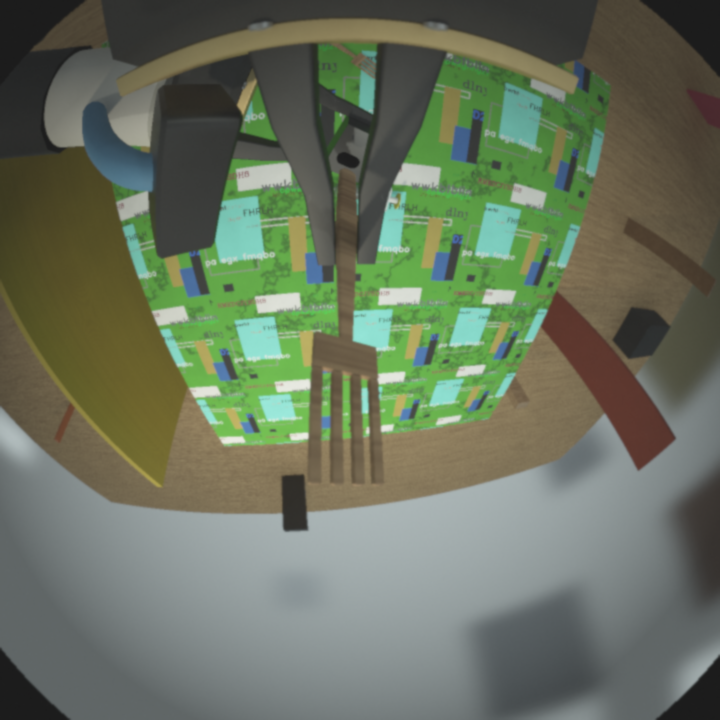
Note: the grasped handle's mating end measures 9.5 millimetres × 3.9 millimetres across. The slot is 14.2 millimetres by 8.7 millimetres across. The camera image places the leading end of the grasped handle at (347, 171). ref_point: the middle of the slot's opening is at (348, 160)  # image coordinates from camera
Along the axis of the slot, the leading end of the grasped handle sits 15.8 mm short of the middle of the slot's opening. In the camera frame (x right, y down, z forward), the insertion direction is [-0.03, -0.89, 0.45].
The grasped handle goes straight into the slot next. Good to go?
Yes. It's lined up and straight, so push it straight in.

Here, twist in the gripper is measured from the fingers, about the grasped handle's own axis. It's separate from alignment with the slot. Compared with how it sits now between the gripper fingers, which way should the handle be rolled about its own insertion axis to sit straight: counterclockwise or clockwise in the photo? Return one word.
counterclockwise

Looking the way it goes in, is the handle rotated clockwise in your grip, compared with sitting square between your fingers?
Yes

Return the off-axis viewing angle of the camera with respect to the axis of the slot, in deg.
22 deg

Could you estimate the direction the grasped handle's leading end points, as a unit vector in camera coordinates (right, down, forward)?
[-0.03, -0.89, 0.46]

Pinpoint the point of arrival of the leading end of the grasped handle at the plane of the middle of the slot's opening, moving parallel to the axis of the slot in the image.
(347, 161)
